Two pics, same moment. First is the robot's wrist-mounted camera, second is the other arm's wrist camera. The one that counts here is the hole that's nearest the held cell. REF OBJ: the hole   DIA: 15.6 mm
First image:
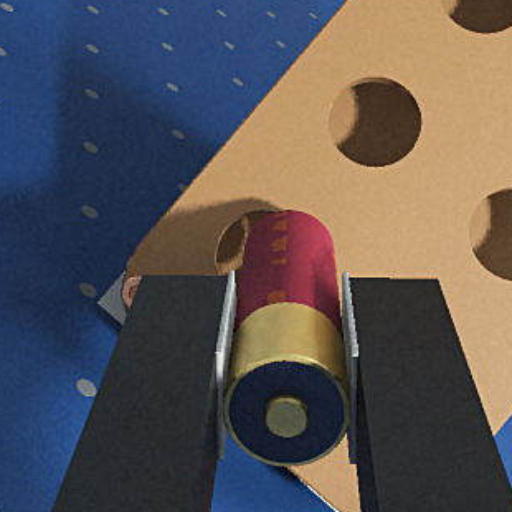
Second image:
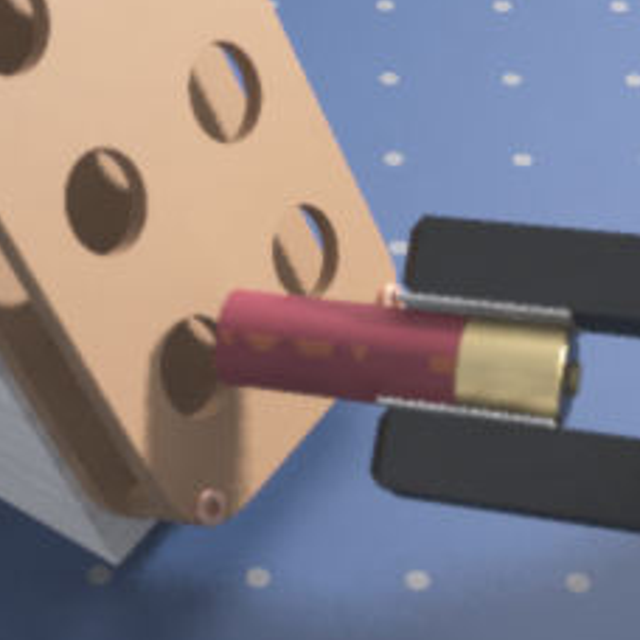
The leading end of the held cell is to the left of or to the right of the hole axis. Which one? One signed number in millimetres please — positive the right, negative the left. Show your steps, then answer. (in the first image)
Tip at (289, 251), hole at (261, 256)
Gap along the axis ≈ 6.1 mm
Pushed straight in, it lands at (289, 254)
Its miss has a component of 27.4 px to the right
Scale that way ≈ 6.05 px/mm
Offset = 27.4 / 6.05 = 4.5 mm
Answer: 4.5

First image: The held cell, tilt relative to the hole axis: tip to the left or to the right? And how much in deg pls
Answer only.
Right, 1°

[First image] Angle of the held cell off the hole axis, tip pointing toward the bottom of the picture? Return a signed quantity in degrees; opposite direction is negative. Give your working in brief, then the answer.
Tip at (289, 251)
50 mm back along its center line: (286, 413)
If it were straight, that would be at (292, 213)
The difference has a component of 199.0 px toward the bottom of the picture
At about 9.12 px/mm, that's 199.0 / 9.12 = 21.8 mm
Its rear end leans asin(21.8 / 50) = 26° that way, so its tip points toward the top of the picture
Answer: -26
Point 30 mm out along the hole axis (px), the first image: (257, 239)
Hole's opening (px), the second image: (198, 366)
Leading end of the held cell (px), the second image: (230, 336)
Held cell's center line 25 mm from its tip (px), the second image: (393, 356)
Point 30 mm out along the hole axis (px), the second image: (348, 369)
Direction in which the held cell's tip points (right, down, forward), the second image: [-0.93, -0.13, 0.35]
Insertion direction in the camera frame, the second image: [-0.69, -0.03, 0.72]
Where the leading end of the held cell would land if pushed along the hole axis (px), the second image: (201, 336)
